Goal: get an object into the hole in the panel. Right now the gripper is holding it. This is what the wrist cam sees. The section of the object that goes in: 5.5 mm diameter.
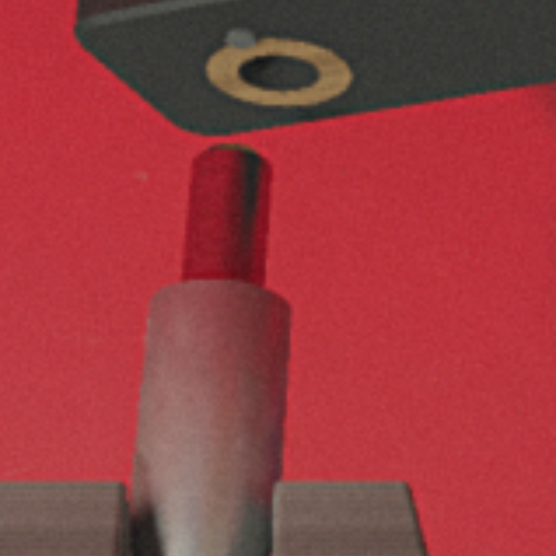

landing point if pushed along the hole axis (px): (239, 71)
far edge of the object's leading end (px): (232, 168)
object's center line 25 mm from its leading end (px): (203, 522)
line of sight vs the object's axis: 63 degrees
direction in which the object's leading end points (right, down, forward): [0.05, -0.85, 0.52]
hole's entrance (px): (279, 73)
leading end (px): (233, 156)
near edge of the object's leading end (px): (233, 143)
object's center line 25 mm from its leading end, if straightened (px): (205, 527)
